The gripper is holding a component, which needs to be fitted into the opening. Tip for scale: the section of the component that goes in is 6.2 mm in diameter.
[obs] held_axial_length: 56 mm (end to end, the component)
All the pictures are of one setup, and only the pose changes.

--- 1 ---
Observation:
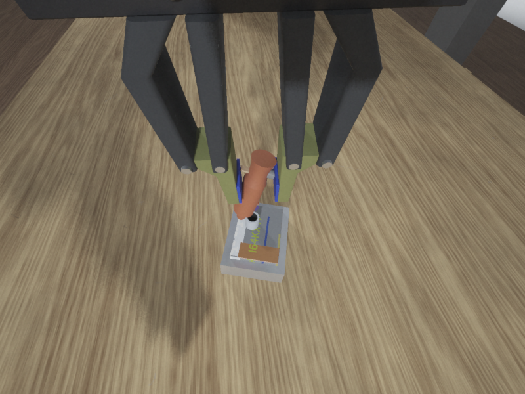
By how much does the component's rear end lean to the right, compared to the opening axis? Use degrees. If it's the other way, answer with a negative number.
11.4
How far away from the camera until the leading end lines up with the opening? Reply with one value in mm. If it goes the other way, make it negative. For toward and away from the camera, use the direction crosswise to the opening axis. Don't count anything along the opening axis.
6.3
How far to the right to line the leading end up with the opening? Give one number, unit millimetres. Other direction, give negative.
8.5
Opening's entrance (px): (252, 217)
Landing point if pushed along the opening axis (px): (240, 223)
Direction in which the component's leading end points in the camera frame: [-0.29, 0.62, 0.73]
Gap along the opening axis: 9.8 mm

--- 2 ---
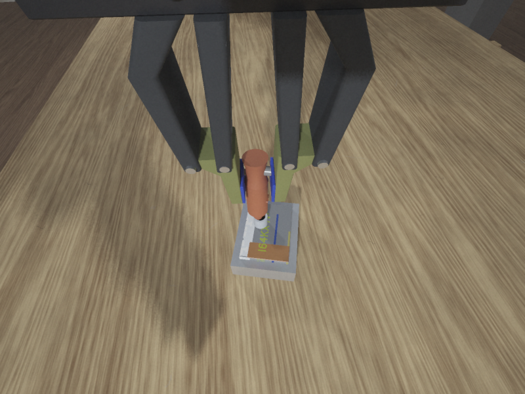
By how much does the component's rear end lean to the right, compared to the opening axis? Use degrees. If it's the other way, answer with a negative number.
0.0
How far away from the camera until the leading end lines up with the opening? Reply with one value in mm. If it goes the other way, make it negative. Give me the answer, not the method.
3.8
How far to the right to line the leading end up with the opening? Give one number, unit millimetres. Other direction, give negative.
1.7
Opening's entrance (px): (260, 216)
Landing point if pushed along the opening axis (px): (258, 220)
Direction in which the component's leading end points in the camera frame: [0.01, 0.63, 0.78]
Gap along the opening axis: 5.9 mm

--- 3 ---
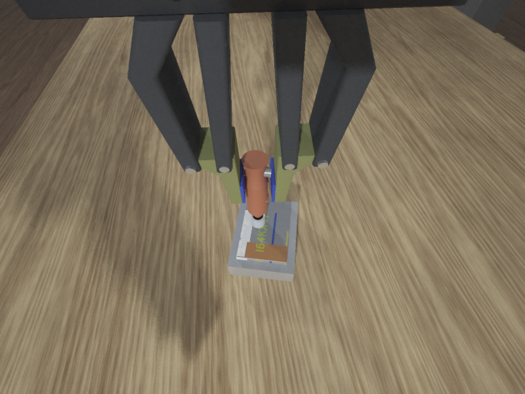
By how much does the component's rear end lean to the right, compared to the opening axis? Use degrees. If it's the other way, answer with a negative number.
0.0
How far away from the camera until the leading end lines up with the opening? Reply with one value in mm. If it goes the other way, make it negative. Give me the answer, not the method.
0.0
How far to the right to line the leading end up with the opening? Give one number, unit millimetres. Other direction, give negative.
0.0
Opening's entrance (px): (257, 215)
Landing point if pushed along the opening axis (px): (257, 215)
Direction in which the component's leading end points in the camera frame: [0.01, 0.58, 0.81]
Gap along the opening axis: 1.6 mm

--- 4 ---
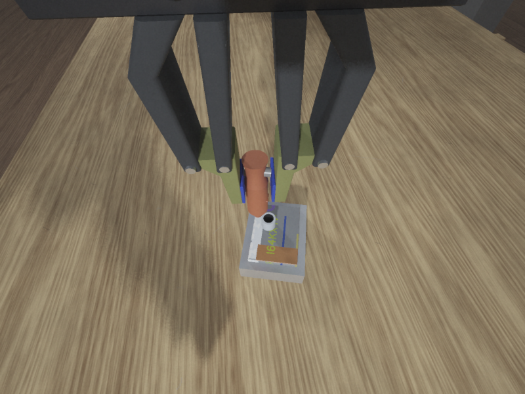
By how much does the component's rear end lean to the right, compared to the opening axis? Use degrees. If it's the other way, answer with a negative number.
-0.1
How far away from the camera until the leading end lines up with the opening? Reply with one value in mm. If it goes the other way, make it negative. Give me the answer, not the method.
0.0
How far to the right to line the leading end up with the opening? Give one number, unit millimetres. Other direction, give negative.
7.6
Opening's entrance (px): (268, 218)
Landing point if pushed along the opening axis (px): (258, 218)
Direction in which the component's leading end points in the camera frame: [0.02, 0.58, 0.81]
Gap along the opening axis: 6.1 mm

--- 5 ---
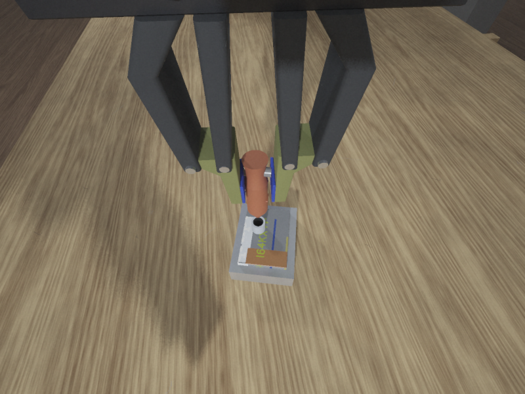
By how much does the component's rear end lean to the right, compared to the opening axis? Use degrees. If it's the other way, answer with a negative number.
-0.1
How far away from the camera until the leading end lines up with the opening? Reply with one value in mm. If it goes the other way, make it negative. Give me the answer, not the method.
-1.3
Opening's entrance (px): (258, 221)
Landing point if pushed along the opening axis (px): (258, 220)
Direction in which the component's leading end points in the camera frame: [0.01, 0.58, 0.81]
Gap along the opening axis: 8.8 mm

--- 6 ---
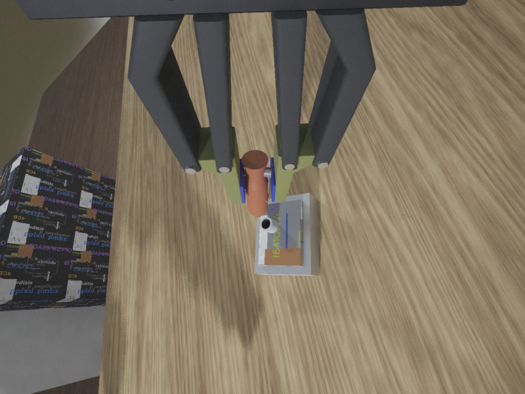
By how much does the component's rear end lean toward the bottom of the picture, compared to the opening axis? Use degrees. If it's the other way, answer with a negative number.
-27.6
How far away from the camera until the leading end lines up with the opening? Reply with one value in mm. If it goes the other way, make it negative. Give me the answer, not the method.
-3.0
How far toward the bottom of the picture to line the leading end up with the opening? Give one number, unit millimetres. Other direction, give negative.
4.2
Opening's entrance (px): (265, 223)
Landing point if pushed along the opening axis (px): (265, 217)
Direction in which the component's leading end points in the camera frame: [0.01, 0.58, 0.81]
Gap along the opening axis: 10.1 mm

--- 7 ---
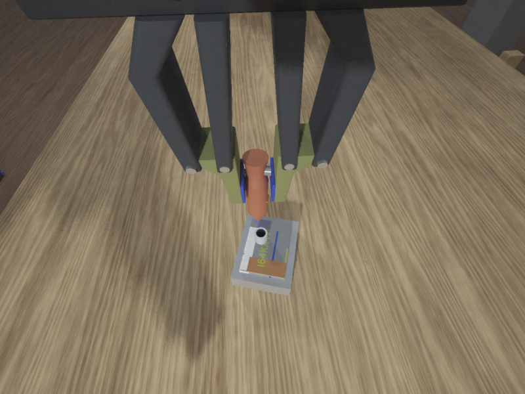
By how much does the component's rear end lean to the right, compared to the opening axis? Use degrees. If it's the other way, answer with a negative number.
0.3
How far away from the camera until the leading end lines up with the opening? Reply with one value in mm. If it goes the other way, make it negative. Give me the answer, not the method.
0.6
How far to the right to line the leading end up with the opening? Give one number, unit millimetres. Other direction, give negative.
1.8
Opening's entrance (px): (260, 233)
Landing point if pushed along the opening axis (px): (258, 233)
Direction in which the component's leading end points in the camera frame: [0.01, 0.64, 0.77]
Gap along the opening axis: 25.3 mm
